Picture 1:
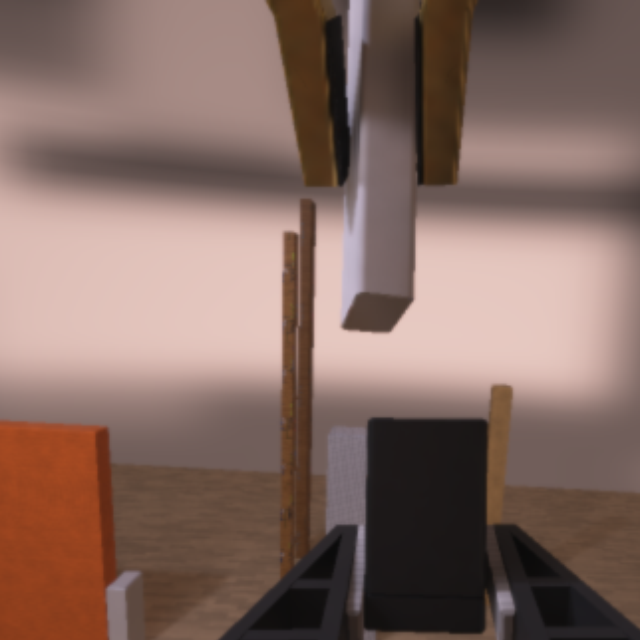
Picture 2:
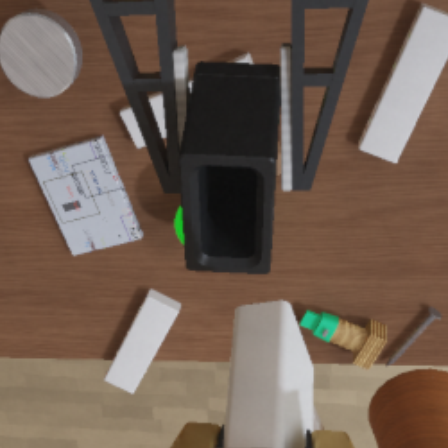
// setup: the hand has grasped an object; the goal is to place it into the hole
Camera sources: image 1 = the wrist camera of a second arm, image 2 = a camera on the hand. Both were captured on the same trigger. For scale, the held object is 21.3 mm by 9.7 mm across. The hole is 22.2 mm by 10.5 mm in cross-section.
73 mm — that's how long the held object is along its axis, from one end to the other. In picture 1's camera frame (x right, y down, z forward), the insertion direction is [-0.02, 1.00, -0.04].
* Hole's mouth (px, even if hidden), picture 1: (430, 429)
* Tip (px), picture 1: (375, 315)
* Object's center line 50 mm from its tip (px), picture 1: (381, 43)
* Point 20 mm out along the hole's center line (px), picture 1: (432, 305)
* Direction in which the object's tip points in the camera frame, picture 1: [-0.02, 1.00, -0.08]
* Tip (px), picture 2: (275, 340)
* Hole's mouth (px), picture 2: (227, 219)
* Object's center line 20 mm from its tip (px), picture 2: (270, 436)
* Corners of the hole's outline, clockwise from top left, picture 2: (196, 170), (256, 173), (254, 263), (201, 261)
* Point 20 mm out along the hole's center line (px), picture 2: (218, 299)
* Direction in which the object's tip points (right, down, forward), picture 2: [0.07, -0.80, 0.59]
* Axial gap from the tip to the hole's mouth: 0.0208 m
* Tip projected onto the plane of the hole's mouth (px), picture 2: (280, 257)
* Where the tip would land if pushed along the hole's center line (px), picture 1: (372, 434)

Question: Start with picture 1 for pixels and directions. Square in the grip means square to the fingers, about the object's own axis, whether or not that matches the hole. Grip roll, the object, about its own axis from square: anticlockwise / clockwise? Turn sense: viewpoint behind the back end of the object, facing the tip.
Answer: Anticlockwise

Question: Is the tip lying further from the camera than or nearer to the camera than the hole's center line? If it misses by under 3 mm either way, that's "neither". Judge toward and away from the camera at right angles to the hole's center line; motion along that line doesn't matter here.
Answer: Further

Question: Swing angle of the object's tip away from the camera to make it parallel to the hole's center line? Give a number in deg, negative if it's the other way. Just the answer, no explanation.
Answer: 2

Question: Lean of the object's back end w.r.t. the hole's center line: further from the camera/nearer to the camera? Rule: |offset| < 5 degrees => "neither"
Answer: neither

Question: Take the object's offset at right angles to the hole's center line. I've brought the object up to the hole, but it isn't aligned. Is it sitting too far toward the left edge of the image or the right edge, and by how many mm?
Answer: The left edge, 9.5 mm

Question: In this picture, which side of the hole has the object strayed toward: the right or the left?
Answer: It has strayed toward the left.

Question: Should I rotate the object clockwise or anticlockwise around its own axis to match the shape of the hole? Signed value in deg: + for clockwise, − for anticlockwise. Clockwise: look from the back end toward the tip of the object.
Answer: 16
